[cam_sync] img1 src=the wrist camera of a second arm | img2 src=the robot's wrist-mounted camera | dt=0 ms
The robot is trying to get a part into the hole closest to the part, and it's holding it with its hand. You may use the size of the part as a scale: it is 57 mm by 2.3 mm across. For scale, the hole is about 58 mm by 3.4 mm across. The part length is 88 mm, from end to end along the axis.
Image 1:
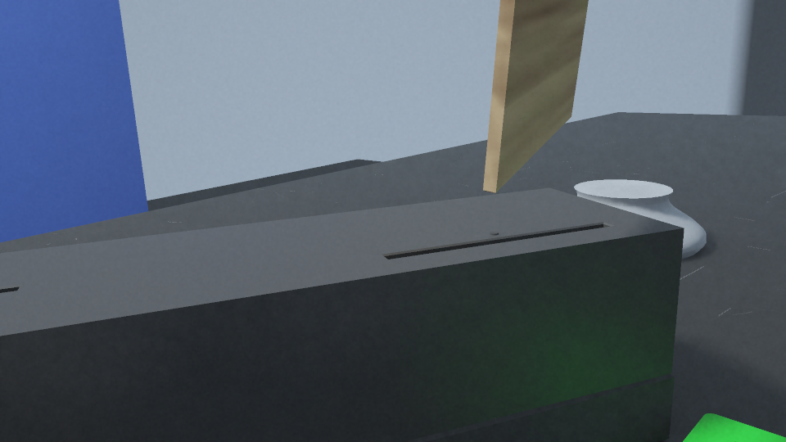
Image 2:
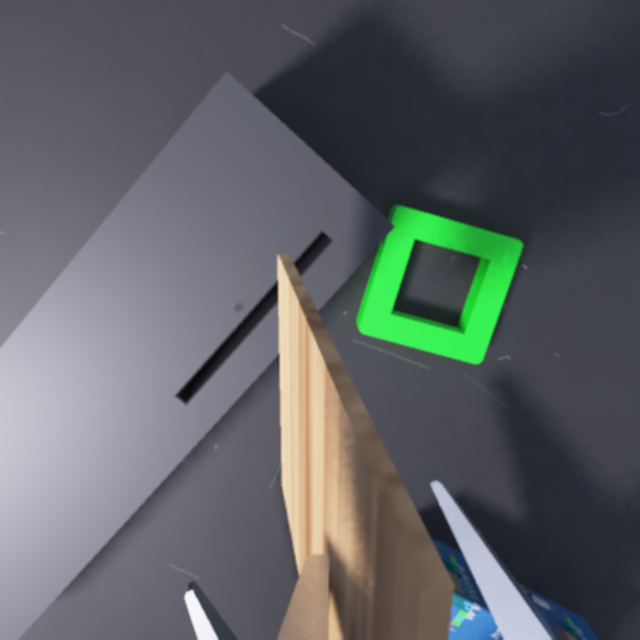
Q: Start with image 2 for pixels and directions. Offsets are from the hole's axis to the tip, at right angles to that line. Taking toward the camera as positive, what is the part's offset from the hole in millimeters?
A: -6.1 mm
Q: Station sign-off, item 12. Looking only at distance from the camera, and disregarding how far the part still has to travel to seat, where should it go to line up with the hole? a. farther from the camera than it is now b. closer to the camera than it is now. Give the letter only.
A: b
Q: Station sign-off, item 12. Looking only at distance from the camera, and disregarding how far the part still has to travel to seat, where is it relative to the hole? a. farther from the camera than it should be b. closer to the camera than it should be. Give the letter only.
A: a
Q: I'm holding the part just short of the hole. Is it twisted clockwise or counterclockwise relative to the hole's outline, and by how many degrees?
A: Counterclockwise, 42 degrees.
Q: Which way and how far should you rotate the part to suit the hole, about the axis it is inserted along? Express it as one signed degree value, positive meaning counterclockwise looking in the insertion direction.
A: -42°
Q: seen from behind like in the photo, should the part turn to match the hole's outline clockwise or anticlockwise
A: clockwise
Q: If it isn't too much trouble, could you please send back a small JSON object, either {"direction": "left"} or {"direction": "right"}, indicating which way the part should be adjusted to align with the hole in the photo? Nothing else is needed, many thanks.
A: {"direction": "left"}
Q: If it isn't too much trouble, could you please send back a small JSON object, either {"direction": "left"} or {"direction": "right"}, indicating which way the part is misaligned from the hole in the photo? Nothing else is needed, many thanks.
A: {"direction": "right"}
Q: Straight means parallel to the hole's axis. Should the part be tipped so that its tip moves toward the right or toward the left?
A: Its tip should move toward the right.
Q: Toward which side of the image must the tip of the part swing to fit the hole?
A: Right
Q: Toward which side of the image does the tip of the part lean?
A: Left
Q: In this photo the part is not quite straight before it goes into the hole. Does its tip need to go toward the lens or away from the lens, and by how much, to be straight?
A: Away from the lens, 6°
